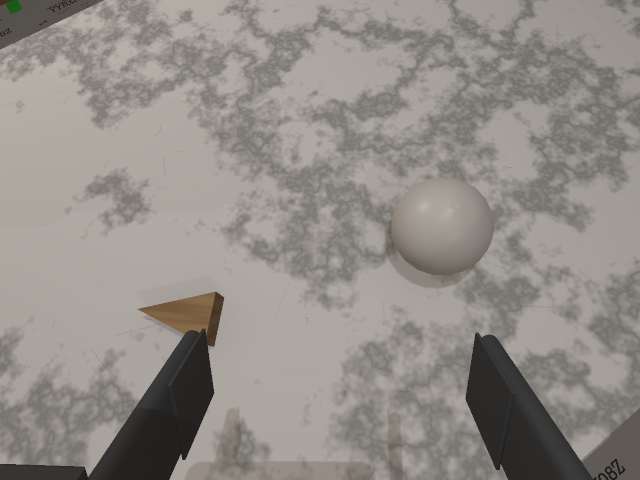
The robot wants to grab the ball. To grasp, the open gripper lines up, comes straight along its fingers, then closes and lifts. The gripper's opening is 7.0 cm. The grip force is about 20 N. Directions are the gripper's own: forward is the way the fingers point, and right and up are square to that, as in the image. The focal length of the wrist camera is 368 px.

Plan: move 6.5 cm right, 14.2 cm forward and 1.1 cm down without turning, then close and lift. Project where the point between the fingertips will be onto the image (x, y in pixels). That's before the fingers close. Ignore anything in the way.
[440, 233]

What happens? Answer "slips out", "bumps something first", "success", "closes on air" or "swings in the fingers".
success

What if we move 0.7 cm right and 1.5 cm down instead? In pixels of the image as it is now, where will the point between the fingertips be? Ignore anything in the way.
[362, 406]

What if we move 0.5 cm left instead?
[320, 363]

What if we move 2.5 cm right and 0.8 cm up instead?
[434, 339]

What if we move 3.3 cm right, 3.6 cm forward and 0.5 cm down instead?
[430, 311]
